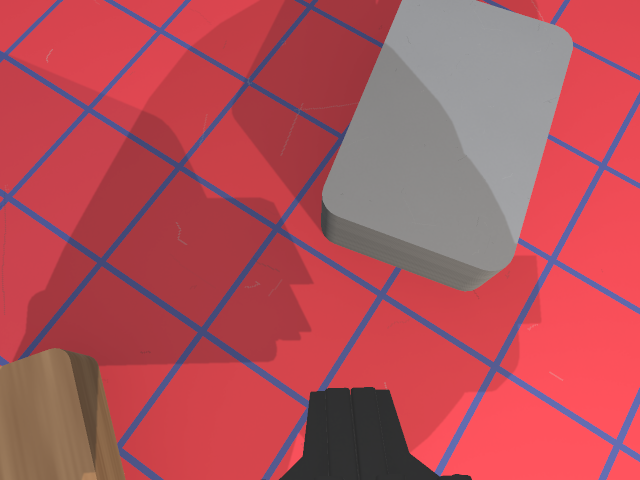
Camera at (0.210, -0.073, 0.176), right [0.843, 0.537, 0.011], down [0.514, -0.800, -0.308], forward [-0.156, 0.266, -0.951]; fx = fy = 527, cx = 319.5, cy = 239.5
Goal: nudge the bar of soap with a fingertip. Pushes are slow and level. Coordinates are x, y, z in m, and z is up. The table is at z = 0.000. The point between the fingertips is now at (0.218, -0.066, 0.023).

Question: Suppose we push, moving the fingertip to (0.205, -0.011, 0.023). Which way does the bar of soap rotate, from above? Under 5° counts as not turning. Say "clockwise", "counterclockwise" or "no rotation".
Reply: no rotation

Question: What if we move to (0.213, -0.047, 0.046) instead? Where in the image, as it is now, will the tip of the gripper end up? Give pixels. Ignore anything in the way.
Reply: (379, 325)

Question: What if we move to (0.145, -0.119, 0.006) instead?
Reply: (49, 421)
